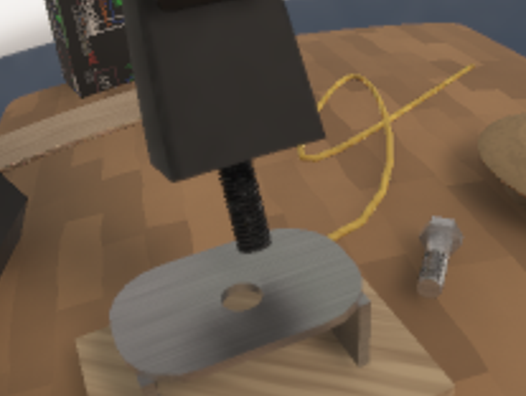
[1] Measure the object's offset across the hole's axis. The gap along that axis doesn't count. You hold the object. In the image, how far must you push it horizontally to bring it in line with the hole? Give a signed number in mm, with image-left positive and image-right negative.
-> +4.6 mm

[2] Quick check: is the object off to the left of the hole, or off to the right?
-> It's off to the right.

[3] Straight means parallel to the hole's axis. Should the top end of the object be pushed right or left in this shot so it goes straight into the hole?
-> Right.

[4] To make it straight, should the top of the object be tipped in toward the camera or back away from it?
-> It should be tipped 15.0 degrees in toward the camera.

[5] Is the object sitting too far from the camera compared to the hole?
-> Yes

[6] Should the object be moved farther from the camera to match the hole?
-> No
